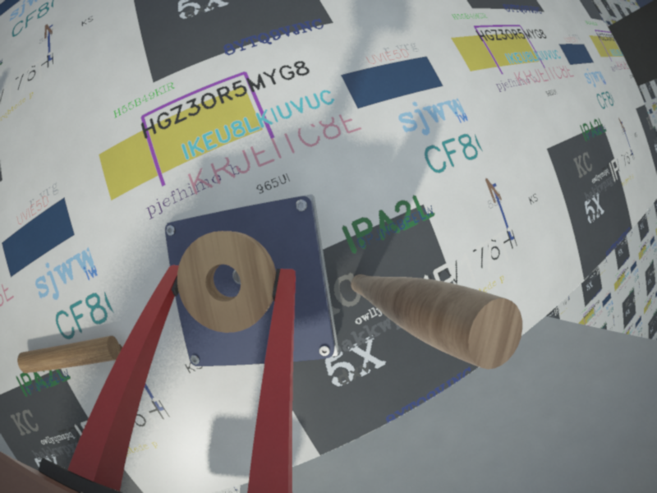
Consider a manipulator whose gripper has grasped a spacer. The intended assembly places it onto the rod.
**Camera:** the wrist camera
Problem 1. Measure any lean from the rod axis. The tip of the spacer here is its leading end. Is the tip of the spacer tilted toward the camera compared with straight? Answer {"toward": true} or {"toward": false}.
{"toward": false}

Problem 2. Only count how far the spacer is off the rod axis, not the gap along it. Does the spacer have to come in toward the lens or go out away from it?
in

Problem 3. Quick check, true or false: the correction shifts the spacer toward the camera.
True
